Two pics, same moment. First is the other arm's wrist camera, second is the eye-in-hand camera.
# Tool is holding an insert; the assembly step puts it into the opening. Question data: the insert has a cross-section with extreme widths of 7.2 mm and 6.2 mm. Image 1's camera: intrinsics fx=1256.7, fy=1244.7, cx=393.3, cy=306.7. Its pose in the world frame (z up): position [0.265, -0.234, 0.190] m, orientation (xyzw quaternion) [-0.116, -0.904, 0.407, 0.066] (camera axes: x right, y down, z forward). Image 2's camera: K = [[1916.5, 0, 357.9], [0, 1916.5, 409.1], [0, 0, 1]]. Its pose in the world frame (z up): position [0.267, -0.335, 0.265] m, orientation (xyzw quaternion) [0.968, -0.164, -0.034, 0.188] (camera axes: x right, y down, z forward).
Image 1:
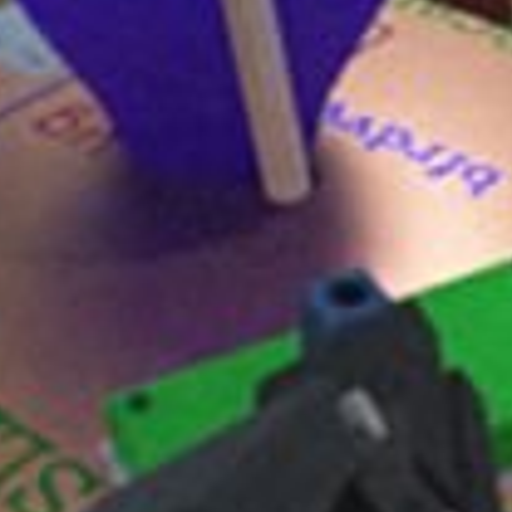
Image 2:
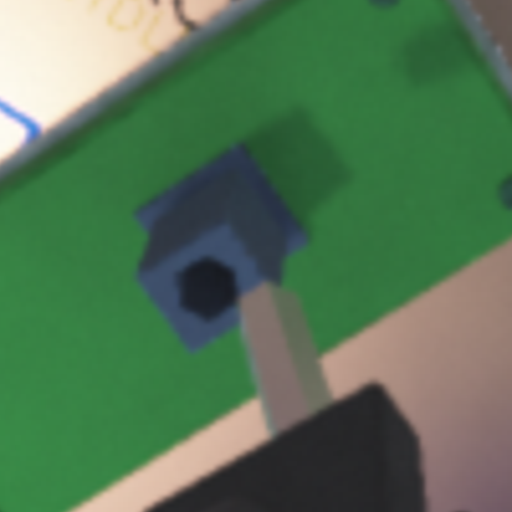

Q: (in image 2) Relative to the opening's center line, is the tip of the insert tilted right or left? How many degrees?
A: left, 10°

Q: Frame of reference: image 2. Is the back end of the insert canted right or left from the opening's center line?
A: right

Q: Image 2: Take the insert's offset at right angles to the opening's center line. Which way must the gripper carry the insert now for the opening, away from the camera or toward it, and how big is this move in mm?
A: Away from the camera, 7.7 mm.

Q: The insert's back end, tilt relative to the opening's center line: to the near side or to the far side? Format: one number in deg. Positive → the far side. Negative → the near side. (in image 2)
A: 2

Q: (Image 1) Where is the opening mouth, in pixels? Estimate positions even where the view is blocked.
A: (347, 293)

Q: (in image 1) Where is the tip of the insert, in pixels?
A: (289, 191)

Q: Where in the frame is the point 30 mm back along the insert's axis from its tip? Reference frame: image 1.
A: (251, 17)

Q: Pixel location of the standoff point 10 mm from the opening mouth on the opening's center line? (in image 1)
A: (347, 249)

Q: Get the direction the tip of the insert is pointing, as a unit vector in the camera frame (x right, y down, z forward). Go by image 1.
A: [0.13, 0.79, 0.59]

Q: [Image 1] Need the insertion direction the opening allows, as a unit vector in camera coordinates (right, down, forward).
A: [-0.03, 0.75, 0.66]

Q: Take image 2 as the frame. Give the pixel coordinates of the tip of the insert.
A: (268, 312)

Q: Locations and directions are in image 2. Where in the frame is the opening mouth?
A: (207, 288)

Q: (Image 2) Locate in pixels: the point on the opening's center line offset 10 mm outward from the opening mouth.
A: (200, 316)

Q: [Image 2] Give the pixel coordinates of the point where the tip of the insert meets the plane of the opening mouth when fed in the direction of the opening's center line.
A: (278, 240)

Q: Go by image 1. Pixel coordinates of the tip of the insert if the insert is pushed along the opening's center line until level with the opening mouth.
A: (293, 312)

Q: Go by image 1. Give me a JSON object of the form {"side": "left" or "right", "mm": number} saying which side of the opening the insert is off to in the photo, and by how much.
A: {"side": "left", "mm": 9.4}

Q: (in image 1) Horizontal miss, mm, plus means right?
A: -9.4 mm
